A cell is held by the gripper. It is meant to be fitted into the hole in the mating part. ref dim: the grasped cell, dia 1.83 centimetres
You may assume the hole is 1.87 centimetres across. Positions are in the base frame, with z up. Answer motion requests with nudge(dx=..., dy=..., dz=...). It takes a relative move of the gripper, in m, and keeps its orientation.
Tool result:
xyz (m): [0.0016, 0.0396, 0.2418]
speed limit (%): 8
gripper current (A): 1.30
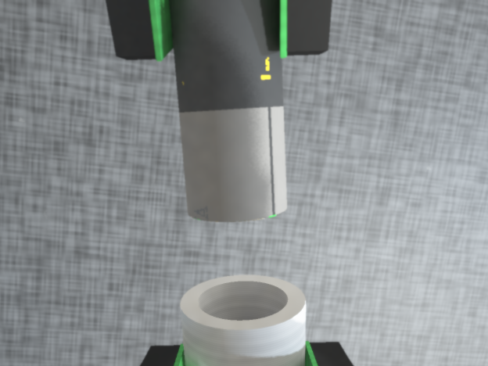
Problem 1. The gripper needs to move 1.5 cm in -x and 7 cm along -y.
nudge(dx=-0.0150, dy=-0.0700, dz=0.0000)
